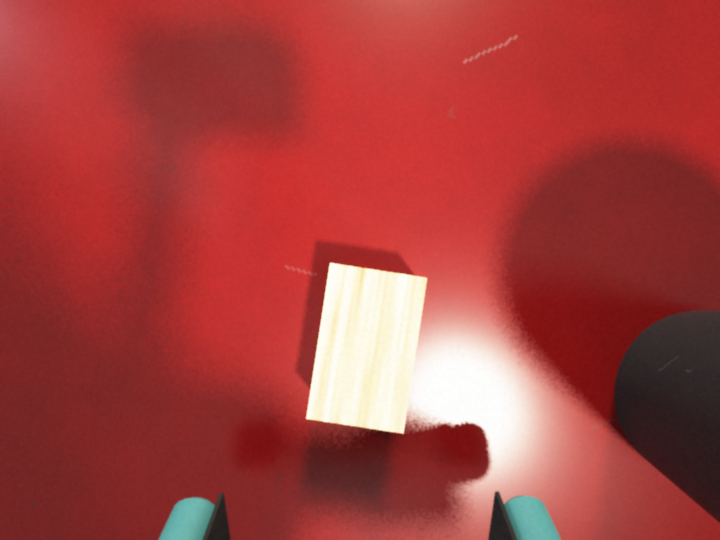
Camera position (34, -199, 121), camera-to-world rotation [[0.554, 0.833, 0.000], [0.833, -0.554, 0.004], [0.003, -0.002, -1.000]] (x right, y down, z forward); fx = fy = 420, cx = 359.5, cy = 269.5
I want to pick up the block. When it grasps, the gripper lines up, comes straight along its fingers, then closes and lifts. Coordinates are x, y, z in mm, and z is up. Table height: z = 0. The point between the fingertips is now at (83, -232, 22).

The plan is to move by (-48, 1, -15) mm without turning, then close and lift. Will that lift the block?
No
